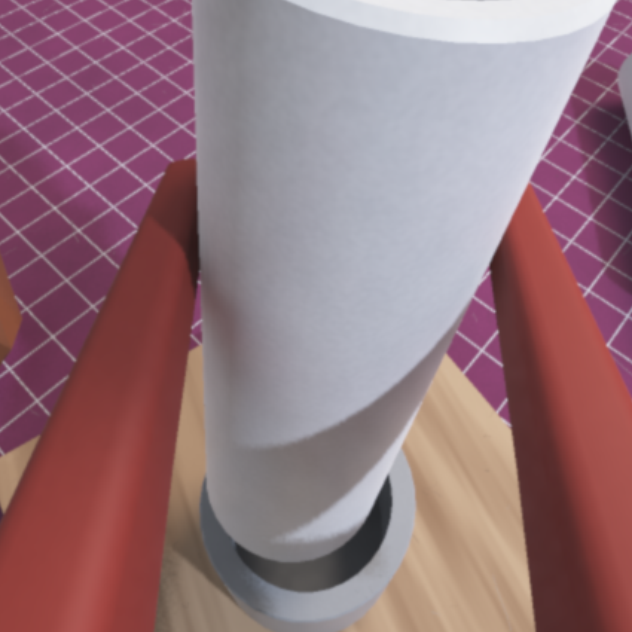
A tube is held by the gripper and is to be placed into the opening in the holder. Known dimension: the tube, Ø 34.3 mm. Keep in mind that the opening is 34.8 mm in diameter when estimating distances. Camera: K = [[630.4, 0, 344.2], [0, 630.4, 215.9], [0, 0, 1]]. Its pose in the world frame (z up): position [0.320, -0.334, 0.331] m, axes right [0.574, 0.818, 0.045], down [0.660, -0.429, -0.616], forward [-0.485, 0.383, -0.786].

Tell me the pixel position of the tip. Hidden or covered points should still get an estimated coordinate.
(293, 468)
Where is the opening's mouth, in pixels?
(308, 495)
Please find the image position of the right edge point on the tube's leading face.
(376, 473)
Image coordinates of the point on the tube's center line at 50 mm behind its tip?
(322, 329)
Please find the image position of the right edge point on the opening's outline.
(392, 496)
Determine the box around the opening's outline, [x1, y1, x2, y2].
[223, 413, 392, 592]
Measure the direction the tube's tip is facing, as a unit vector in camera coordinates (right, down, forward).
[-0.14, 0.69, 0.71]
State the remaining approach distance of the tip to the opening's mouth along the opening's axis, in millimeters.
Can't tell exactly from nearly end-on: about 0 to 9 mm. A side view would settle it.
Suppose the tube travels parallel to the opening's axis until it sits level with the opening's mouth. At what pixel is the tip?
(293, 478)
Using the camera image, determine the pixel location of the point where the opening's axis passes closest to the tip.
(308, 486)
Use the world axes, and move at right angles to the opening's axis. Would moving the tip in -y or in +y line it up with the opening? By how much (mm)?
+y, 0.7 mm
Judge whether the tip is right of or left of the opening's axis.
left
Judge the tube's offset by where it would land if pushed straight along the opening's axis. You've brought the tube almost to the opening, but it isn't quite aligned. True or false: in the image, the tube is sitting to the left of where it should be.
True
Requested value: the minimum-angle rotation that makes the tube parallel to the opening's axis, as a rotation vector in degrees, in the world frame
[8, 2, 0]
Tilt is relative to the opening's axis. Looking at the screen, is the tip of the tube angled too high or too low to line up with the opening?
Too low
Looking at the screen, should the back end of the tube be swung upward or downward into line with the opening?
downward
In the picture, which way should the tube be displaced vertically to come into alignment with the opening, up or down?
Down
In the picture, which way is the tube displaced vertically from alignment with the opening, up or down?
Up
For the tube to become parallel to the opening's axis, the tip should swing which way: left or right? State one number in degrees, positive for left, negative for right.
-6
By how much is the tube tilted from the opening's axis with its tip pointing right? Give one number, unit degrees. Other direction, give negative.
-6
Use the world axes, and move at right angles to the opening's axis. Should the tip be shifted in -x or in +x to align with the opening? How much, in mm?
+x, 4.6 mm
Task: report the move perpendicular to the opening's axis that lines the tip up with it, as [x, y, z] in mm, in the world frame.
[4.6, 0.7, 0.0]
